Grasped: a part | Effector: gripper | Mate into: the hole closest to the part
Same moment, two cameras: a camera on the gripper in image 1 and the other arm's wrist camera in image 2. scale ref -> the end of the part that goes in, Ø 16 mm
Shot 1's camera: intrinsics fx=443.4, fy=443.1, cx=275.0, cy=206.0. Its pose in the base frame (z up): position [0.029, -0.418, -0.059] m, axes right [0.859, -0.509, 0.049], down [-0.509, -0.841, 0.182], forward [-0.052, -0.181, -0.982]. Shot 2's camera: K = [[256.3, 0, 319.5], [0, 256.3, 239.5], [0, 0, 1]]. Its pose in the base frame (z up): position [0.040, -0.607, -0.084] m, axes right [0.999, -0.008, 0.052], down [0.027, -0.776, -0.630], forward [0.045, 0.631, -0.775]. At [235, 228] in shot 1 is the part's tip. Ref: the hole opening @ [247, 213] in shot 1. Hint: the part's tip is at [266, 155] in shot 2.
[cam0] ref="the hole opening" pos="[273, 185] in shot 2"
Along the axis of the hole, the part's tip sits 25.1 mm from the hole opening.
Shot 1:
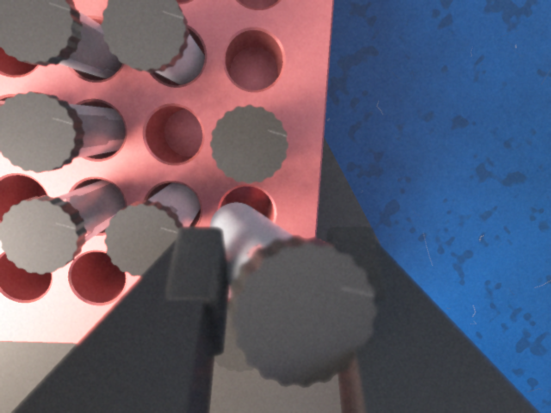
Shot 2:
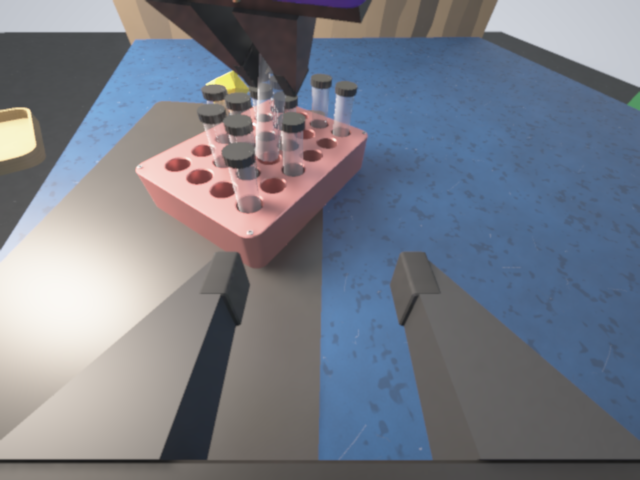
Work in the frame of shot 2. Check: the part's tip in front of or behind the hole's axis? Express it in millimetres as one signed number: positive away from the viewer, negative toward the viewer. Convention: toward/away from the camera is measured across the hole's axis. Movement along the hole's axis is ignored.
+2.4
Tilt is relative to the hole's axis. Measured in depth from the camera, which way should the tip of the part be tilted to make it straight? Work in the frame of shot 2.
Toward the camera
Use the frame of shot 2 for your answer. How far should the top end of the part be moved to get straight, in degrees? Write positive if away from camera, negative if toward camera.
+3°
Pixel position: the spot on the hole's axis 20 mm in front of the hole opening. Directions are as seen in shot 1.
[246, 226]
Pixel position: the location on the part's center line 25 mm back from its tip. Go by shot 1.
[247, 243]
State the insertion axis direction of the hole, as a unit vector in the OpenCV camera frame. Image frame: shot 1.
[-0.05, -0.18, 0.98]
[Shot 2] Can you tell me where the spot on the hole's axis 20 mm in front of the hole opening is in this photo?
[270, 163]
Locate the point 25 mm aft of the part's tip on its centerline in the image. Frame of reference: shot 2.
[269, 122]
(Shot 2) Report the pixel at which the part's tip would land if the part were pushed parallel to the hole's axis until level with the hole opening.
[270, 183]
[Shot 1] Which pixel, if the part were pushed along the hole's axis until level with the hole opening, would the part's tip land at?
[238, 212]
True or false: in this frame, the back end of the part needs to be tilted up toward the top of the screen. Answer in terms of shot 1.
False
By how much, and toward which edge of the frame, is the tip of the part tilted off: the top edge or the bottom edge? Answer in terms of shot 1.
4° toward the bottom edge
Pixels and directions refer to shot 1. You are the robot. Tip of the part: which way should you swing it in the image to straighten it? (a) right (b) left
a
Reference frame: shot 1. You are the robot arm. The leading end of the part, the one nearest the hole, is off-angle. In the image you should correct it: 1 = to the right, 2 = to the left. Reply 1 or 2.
1
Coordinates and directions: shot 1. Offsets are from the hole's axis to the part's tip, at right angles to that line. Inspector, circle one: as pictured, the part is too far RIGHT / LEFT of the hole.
Left
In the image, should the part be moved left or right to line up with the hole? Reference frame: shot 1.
Right
